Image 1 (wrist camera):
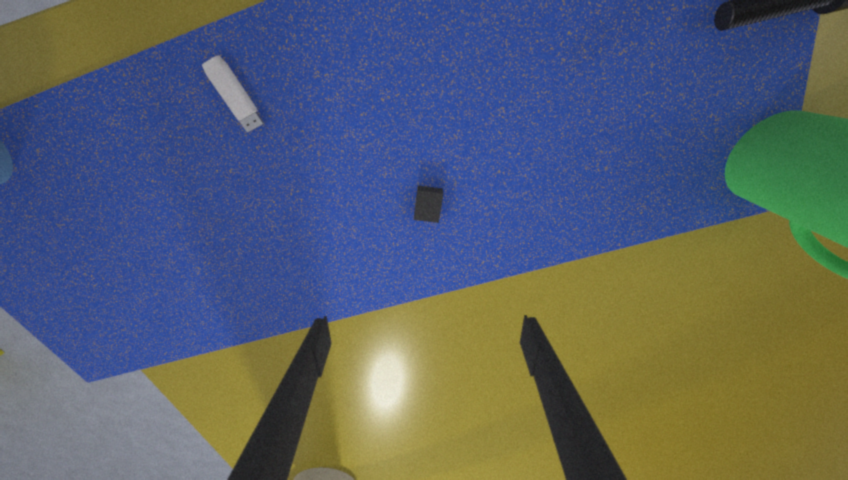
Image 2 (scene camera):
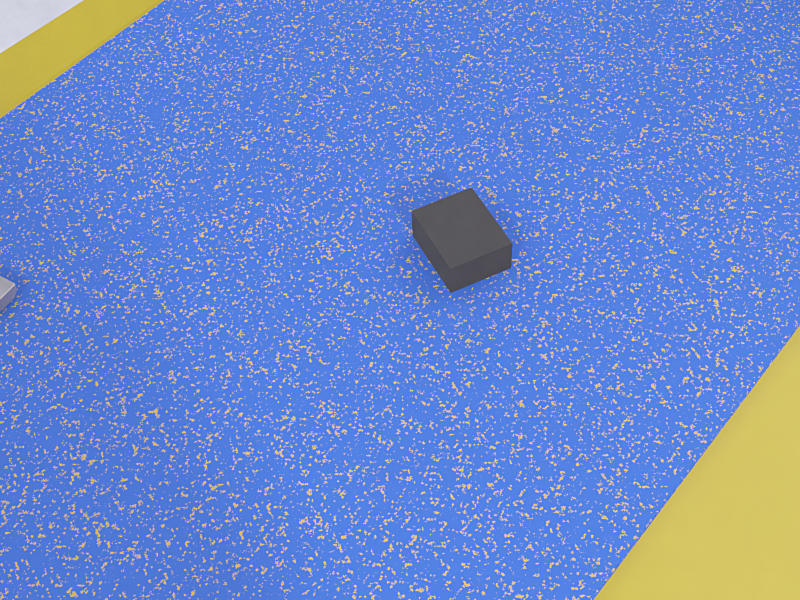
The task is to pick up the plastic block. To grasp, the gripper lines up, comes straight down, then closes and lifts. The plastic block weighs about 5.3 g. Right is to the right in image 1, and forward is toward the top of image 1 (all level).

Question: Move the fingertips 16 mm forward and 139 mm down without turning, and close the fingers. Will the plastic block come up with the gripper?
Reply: Yes

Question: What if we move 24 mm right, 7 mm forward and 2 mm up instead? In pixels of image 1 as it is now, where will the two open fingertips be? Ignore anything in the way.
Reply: (382, 320) and (580, 319)

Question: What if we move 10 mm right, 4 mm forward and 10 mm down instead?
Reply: (354, 308) and (537, 307)

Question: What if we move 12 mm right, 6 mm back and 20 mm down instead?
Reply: (363, 311) and (533, 310)

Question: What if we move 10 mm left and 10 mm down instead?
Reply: (313, 315) and (495, 314)
